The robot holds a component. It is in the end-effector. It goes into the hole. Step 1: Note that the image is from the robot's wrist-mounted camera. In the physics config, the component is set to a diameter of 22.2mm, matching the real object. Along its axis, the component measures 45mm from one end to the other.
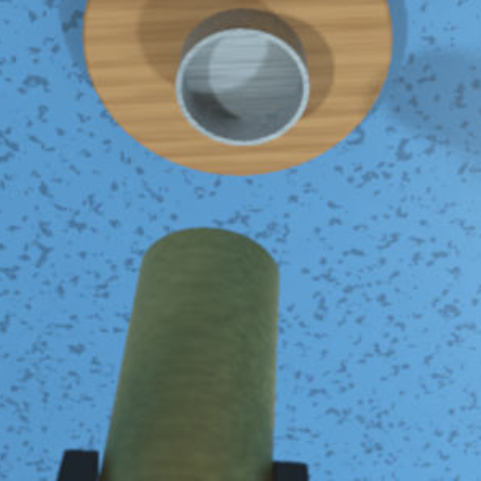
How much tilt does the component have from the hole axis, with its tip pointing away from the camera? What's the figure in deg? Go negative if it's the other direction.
-8
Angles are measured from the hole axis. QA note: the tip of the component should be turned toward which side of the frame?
Left
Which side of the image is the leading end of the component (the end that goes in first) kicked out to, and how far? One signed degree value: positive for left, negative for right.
-2°
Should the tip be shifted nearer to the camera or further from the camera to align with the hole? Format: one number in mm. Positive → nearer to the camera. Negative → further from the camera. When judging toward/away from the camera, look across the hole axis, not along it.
-0.1
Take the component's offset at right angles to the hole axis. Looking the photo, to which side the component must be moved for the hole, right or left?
Right
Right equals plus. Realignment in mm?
4.2 mm
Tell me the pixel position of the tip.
[209, 276]
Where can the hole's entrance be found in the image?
[242, 89]
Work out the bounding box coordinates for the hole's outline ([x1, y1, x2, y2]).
[181, 34, 303, 140]
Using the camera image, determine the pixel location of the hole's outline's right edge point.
[303, 92]
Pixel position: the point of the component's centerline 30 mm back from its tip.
[189, 450]
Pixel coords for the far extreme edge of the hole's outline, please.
[239, 140]
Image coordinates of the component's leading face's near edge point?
[211, 227]
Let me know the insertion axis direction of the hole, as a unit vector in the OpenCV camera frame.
[0.01, -0.50, 0.87]
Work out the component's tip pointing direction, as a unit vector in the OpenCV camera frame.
[0.06, -0.61, 0.79]
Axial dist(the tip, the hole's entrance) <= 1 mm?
no
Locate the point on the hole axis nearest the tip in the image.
[236, 277]
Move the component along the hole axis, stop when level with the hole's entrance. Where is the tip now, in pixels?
[223, 88]
